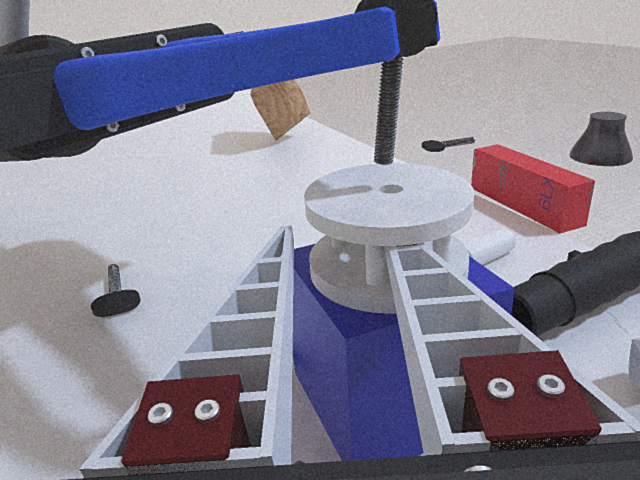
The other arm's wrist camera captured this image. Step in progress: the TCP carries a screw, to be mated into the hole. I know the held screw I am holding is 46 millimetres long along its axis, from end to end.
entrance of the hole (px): (391, 189)
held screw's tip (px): (383, 161)
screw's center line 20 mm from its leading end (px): (389, 93)
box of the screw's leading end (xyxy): [373, 158, 393, 165]
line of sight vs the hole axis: 68°
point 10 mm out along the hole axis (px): (390, 156)
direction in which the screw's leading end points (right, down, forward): [-0.01, 0.86, 0.50]
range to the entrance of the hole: 15.5 cm
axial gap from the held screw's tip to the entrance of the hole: 8 mm
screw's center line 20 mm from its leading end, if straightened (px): (382, 92)
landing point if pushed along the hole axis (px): (383, 186)
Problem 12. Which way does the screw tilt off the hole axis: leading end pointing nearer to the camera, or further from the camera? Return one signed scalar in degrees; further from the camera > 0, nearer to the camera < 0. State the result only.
2
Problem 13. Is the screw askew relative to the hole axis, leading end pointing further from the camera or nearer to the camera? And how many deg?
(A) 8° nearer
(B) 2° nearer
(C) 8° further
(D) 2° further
D
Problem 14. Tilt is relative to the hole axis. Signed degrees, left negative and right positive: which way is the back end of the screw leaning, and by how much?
+5°
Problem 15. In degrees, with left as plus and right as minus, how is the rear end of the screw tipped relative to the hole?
-5°
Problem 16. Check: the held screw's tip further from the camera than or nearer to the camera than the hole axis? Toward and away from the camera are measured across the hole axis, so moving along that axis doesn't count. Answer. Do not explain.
further
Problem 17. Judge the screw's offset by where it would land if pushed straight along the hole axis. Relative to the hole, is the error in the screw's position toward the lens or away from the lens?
Away from the lens
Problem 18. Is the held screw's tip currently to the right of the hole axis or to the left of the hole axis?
left
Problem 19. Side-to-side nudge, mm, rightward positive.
2 mm
